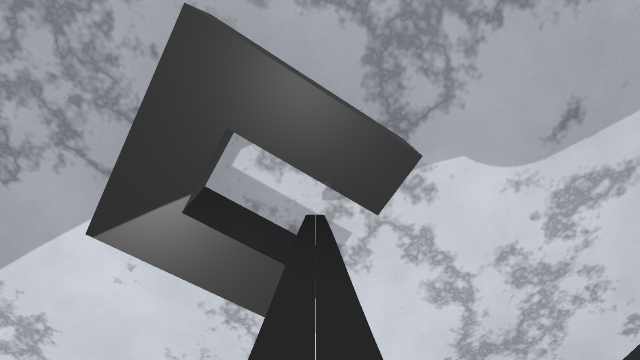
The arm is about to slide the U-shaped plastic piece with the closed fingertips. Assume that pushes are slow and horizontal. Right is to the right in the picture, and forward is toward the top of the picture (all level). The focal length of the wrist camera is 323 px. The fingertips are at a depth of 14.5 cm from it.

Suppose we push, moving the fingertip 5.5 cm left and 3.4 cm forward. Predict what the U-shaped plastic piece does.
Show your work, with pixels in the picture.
The push goes from [315, 218] to [180, 143].
In the picture, it goes mostly left.
The center of mass is at [242, 176].
The push's line passes through the center of mass.
Pushing left, through the center of mass, slides it with almost no turn.
Answer: It slides along with almost no turn.

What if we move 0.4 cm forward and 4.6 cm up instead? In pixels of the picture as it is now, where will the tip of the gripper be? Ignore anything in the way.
[313, 274]
